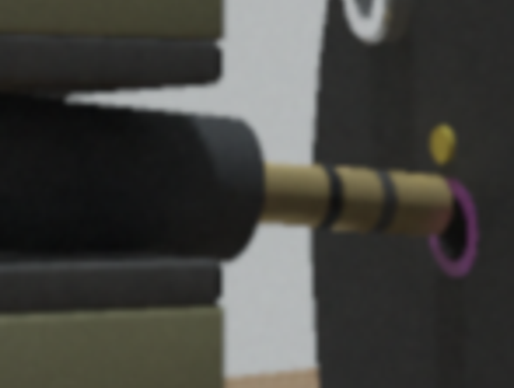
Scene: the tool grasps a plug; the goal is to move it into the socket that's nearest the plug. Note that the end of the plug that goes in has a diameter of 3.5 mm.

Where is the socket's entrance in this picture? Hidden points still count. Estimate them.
[452, 227]

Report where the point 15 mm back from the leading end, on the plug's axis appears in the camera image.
[211, 188]

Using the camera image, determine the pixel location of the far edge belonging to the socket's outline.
[435, 229]

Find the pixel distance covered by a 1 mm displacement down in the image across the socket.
17.2

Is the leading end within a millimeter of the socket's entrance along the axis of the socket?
Yes

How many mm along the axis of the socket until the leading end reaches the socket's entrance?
0.4 mm

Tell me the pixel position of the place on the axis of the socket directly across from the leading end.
[446, 228]

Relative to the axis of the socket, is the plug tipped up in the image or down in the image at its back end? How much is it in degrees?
9° up

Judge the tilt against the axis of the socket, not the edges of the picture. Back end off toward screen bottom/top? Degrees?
Toward screen top, 9°

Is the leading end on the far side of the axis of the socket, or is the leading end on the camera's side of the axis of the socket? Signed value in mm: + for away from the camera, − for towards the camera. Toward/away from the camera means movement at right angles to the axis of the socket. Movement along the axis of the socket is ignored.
0.4

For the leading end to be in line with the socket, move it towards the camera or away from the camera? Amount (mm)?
0.4 mm towards

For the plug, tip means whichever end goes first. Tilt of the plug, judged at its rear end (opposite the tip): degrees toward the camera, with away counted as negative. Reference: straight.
7°
